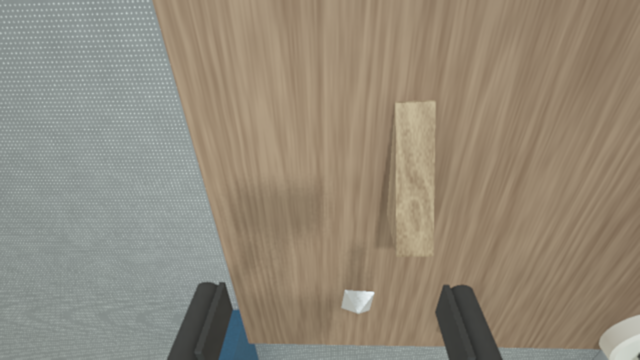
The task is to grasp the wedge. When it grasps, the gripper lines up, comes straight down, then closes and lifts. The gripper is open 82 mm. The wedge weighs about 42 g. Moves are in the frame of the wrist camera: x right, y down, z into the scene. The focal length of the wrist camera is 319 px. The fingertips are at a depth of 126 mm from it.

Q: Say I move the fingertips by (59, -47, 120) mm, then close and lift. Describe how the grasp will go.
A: It's held firmly, and lifts cleanly.

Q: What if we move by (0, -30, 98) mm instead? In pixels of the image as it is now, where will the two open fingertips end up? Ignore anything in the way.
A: (269, 201) and (386, 202)

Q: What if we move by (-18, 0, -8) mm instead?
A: (176, 303) and (398, 306)
